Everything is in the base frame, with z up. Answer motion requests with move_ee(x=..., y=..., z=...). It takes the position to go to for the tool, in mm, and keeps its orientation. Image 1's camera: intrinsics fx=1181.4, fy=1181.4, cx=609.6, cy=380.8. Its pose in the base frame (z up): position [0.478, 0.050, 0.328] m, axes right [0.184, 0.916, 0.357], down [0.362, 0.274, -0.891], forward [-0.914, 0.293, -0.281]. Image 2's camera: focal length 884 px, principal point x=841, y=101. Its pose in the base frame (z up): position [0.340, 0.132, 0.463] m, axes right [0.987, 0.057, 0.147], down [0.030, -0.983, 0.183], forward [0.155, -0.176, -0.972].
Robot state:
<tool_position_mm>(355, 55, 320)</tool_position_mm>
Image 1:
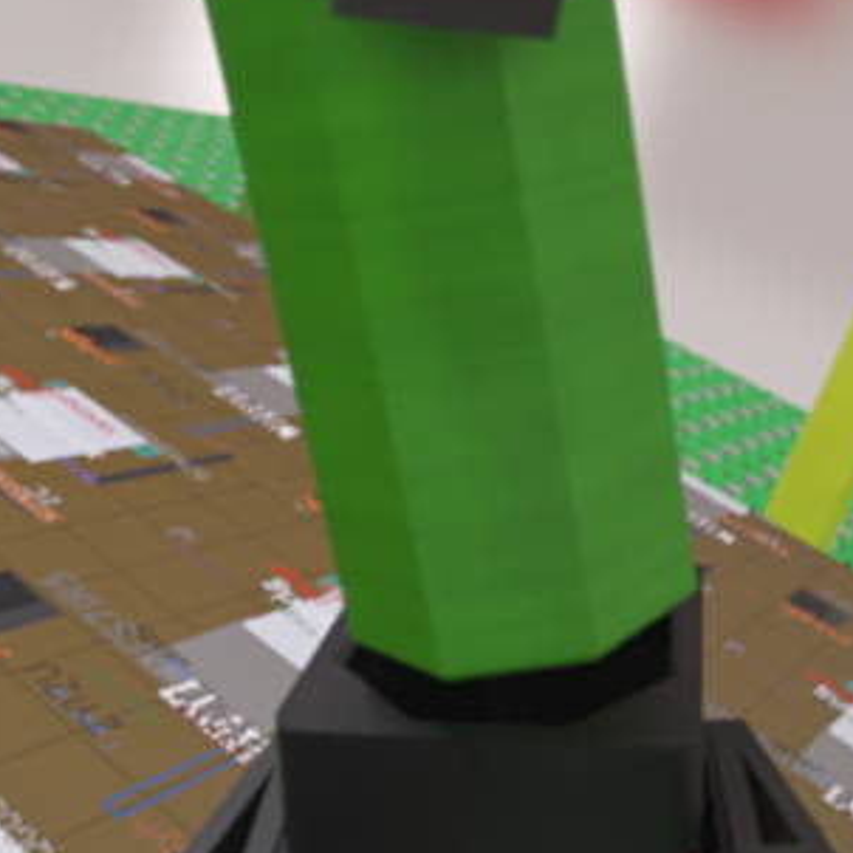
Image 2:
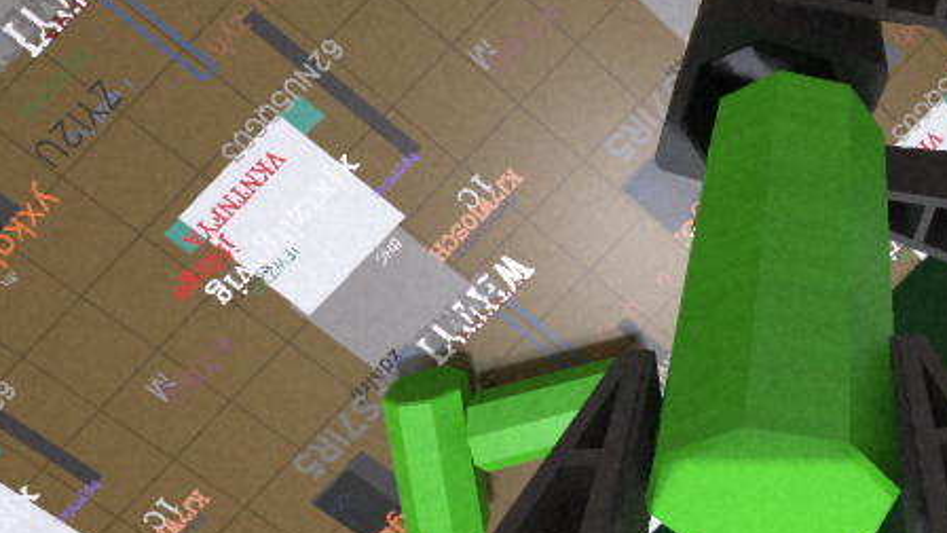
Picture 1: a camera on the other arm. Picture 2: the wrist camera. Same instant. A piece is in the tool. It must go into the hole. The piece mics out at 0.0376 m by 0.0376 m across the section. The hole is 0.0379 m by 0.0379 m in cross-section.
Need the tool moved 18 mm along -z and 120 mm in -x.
move_ee(x=235, y=55, z=302)
